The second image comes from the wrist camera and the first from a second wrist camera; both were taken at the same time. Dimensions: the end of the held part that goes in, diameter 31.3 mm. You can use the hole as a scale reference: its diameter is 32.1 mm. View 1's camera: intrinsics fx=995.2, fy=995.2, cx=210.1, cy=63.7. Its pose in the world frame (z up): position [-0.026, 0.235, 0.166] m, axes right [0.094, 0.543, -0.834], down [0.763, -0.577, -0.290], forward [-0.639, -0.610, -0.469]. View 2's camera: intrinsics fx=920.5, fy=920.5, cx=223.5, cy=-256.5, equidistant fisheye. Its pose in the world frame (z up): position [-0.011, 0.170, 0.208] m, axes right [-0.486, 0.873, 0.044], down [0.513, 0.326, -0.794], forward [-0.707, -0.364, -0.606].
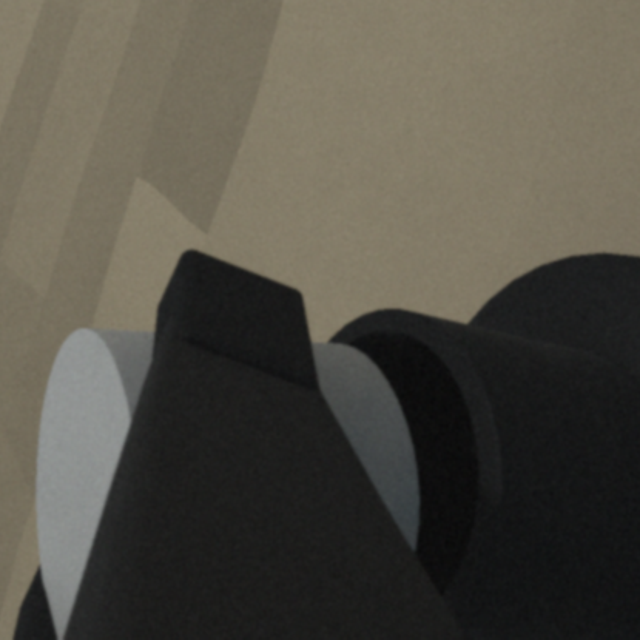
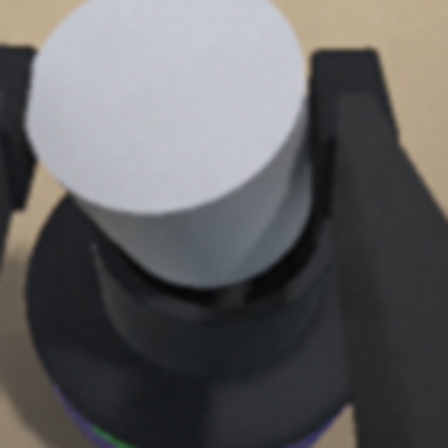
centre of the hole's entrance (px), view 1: (376, 469)
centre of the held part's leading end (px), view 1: (343, 472)
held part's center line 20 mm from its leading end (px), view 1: (186, 485)
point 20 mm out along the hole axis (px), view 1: (236, 451)
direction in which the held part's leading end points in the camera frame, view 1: [0.90, 0.10, 0.41]
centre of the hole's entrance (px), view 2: (216, 206)
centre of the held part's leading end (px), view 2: (210, 194)
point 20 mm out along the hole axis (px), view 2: (222, 145)
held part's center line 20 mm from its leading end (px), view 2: (181, 130)
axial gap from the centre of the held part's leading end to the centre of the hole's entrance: 4 mm
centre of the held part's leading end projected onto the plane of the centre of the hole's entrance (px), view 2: (209, 206)
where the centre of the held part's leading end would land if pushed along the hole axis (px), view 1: (371, 475)
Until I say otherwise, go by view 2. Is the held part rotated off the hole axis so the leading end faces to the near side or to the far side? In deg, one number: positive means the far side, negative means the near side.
1.1
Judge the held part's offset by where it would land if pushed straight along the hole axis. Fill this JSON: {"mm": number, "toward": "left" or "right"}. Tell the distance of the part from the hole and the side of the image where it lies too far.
{"mm": 1, "toward": "left"}
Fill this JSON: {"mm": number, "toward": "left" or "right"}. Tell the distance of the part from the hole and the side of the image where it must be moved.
{"mm": 1, "toward": "right"}
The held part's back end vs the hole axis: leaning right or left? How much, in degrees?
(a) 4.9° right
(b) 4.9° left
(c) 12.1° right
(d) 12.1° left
d
